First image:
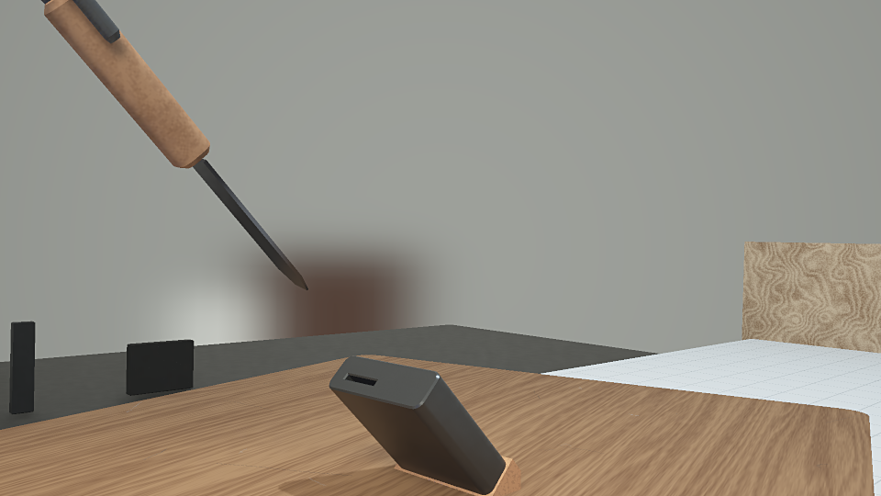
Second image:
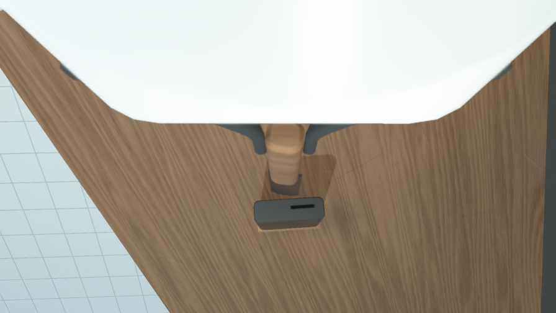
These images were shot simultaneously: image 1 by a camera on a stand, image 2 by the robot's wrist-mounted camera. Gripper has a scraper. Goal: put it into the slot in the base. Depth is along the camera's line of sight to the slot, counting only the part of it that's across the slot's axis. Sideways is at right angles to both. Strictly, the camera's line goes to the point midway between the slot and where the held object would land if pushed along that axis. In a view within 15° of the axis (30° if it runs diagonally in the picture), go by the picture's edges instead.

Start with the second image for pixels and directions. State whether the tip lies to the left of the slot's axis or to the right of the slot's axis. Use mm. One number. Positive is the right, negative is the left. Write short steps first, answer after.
Tip at (284, 194), slot at (302, 206)
Gap along the axis ≈ 60.4 mm
Pushed straight in, it lands at (284, 207)
Its miss has a component of 17.9 px to the left
Scale that way ≈ 1.19 px/mm
Offset = 17.9 / 1.19 = 15.0 mm
=> -15.0
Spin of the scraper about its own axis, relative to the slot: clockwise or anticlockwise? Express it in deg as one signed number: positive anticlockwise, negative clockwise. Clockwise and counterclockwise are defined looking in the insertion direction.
-13
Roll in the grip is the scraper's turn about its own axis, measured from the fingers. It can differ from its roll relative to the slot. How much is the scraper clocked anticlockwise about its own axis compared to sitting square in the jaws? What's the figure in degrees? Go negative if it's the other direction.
-9
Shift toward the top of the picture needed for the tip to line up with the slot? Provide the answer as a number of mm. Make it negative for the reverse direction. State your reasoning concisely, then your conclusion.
Tip at (284, 194), slot at (302, 206)
Gap along the axis ≈ 60.4 mm
Pushed straight in, it lands at (284, 207)
Its miss has a component of 1.1 px toward the bottom of the picture
Scale that way ≈ 1.19 px/mm
Offset = 1.1 / 1.19 = 0.9 mm
=> 0.9
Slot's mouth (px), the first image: (360, 379)
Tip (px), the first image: (301, 287)
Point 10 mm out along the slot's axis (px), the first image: (347, 365)
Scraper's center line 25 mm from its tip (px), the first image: (262, 240)
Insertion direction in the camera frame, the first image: [0.47, 0.71, 0.52]
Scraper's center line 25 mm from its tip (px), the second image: (284, 187)
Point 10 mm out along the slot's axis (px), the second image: (303, 204)
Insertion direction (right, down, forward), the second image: [0.01, 0.28, 0.96]
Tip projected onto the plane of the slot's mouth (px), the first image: (383, 384)
